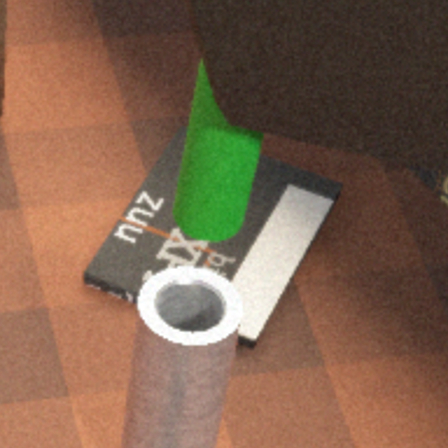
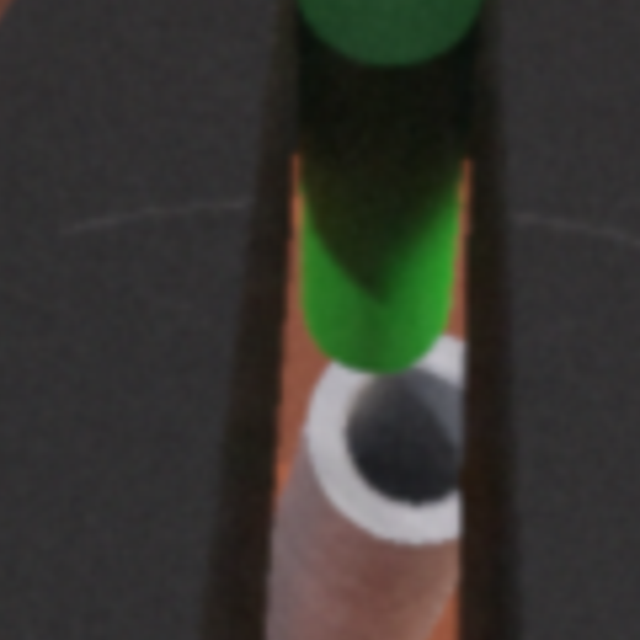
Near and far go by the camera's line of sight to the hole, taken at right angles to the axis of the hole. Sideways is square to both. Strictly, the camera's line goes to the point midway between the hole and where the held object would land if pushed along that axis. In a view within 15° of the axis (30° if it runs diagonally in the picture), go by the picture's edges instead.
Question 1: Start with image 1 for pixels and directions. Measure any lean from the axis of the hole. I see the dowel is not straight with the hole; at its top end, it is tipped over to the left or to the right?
It is tipped to the right.
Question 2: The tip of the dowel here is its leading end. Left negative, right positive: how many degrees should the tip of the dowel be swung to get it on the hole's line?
1.8°
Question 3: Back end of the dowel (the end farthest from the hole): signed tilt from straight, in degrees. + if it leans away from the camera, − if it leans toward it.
-6.1°
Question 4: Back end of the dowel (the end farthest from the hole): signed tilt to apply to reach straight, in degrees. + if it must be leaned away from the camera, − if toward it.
6.1°
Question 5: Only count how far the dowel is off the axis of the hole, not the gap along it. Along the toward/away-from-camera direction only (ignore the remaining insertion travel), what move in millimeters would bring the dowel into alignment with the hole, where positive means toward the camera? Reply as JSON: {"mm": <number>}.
{"mm": -4.2}
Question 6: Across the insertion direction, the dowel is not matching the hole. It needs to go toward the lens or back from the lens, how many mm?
Back from the lens, 4.2 mm.
